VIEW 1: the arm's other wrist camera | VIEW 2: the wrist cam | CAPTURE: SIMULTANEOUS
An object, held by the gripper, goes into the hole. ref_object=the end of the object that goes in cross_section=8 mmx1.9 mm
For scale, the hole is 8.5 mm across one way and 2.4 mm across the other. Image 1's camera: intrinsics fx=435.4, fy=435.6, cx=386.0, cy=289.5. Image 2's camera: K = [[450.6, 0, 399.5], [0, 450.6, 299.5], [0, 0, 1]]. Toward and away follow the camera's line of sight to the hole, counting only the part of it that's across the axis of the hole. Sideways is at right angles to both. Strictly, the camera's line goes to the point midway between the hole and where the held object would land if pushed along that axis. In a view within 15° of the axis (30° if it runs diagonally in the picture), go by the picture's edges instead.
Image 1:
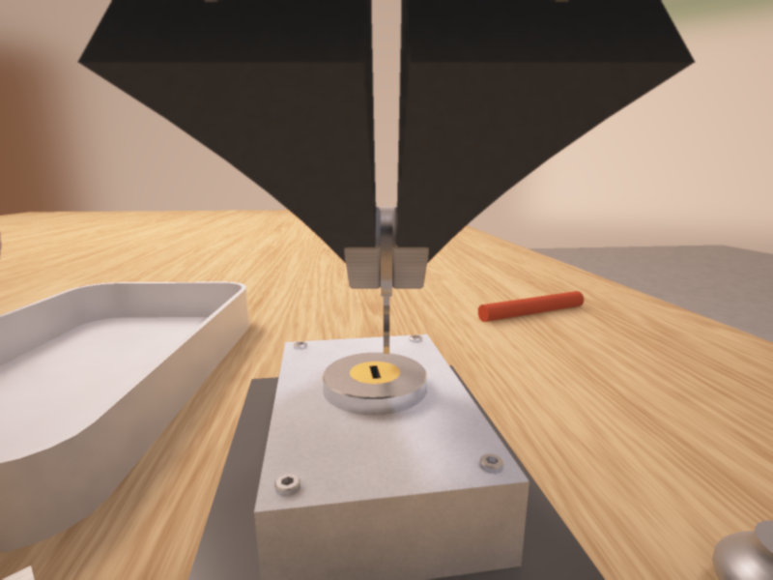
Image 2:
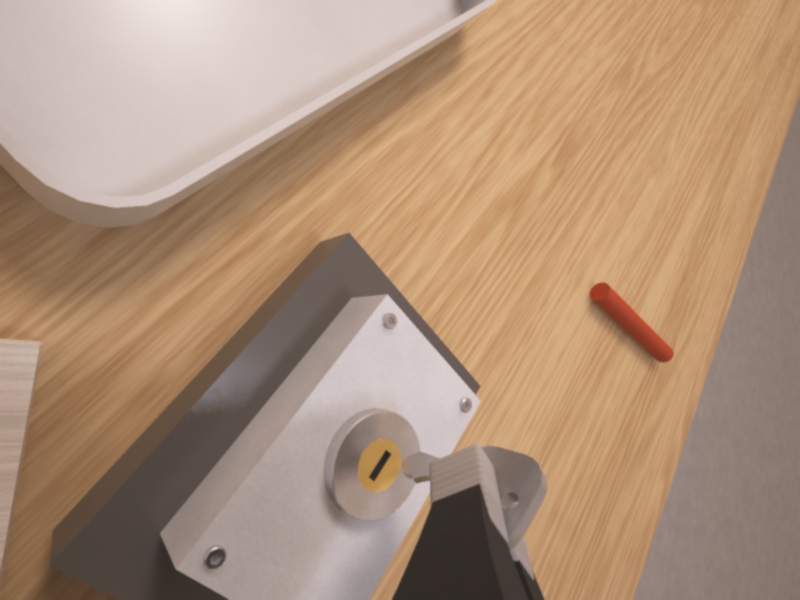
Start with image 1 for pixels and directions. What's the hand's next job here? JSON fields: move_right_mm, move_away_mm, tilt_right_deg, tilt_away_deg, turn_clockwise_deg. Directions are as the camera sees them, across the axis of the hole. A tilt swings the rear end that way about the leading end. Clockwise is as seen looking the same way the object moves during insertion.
{"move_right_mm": -3.3, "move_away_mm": -4.9, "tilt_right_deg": 0, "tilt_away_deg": 0, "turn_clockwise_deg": -9}
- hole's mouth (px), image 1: [375, 372]
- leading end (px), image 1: [386, 352]
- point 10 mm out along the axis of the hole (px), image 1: [374, 338]
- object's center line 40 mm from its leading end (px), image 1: [386, 211]
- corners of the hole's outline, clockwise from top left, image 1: [368, 365], [377, 365], [381, 378], [372, 379]
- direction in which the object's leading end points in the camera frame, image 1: [0.00, 0.97, 0.26]
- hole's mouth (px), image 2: [380, 465]
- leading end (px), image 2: [405, 462]
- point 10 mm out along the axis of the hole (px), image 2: [402, 475]
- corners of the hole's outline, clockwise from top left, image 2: [386, 449], [391, 454], [374, 481], [368, 477]
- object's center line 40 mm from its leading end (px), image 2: [526, 511]
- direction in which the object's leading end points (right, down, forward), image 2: [-0.59, 0.05, 0.80]
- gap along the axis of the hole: 3.8 mm
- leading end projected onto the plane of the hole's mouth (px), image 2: [397, 459]
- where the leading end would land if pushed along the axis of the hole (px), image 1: [386, 364]
